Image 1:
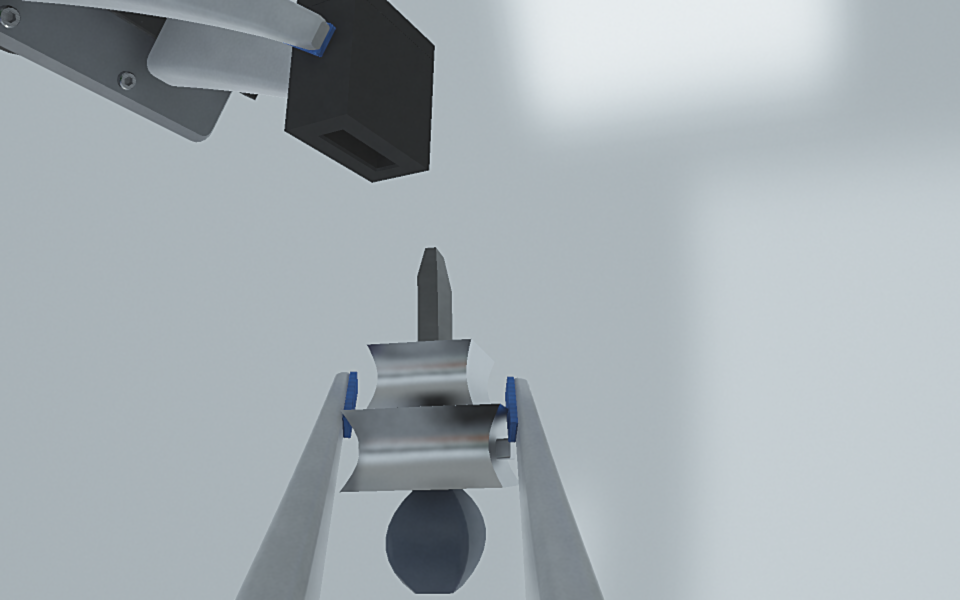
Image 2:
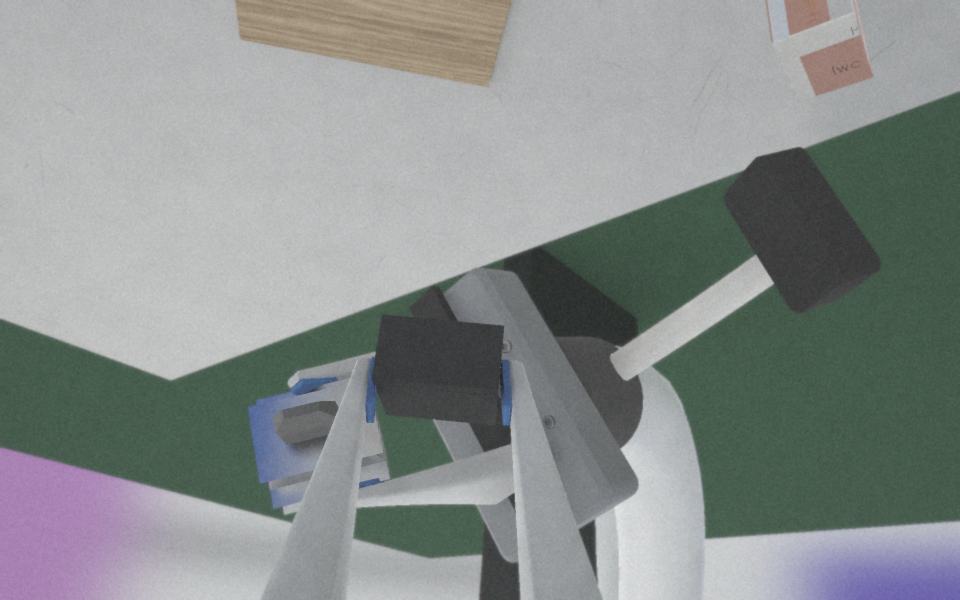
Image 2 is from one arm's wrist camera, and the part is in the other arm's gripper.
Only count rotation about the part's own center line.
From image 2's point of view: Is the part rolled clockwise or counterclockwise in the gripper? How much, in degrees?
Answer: 12.7° clockwise
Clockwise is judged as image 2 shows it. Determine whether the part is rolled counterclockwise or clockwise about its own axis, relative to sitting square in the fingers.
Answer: Clockwise
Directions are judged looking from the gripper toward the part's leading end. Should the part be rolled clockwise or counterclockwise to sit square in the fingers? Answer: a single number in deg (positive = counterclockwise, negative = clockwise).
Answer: -12.7
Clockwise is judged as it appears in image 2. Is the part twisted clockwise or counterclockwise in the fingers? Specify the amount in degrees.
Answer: 12.7° clockwise
